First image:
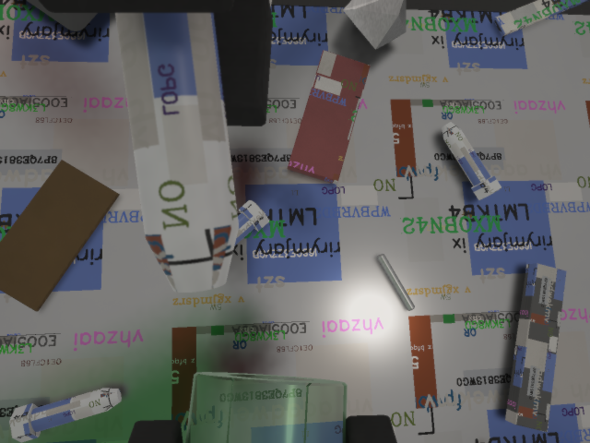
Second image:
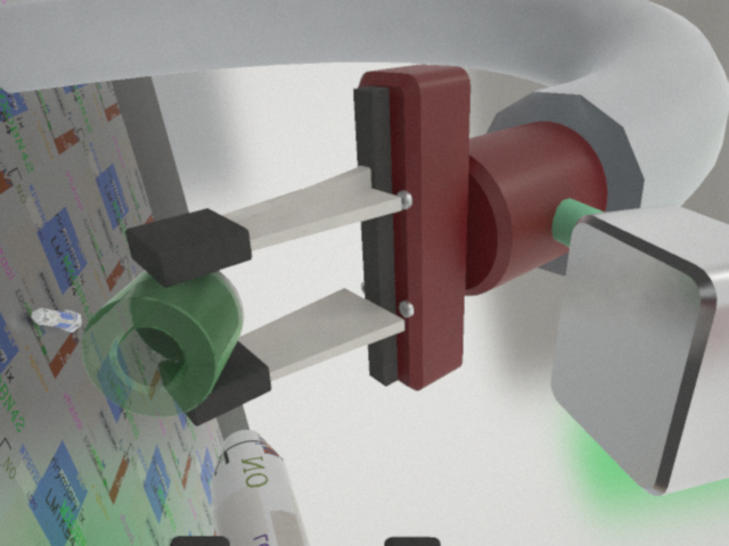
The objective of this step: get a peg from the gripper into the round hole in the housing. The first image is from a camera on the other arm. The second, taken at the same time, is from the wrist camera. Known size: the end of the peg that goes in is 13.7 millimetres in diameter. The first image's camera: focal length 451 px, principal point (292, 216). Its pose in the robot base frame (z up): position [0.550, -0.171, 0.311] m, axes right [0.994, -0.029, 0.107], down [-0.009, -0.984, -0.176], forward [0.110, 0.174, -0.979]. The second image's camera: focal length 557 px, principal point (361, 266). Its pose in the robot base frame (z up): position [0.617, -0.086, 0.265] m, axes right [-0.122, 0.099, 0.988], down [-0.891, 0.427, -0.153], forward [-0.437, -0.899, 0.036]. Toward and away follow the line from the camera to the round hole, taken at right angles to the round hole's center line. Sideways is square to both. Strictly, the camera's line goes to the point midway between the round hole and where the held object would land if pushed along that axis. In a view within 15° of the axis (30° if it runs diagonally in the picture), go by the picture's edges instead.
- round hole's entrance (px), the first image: (270, 377)
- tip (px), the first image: (199, 286)
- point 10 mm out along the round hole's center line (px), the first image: (275, 322)
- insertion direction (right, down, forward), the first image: [-0.06, 0.95, -0.30]
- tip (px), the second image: (242, 445)
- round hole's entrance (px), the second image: (148, 360)
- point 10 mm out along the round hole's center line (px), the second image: (127, 387)
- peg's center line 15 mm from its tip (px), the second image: (256, 511)
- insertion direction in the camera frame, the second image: [0.04, -0.35, 0.94]
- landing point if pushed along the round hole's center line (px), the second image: (257, 405)
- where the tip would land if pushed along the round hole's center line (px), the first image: (188, 377)
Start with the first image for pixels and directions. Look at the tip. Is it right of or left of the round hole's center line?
left
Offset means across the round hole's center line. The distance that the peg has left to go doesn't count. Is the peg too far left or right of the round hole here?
left
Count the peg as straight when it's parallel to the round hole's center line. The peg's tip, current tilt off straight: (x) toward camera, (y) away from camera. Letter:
y
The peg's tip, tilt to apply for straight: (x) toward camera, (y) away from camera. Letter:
x
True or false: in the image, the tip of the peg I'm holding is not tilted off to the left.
True
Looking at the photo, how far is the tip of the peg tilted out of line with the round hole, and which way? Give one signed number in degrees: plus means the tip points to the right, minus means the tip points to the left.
12.2°
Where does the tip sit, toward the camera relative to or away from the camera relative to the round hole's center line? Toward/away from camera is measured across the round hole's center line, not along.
toward
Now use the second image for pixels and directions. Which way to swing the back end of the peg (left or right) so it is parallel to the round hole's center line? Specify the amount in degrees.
left, 23.6°
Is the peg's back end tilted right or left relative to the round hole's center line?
right
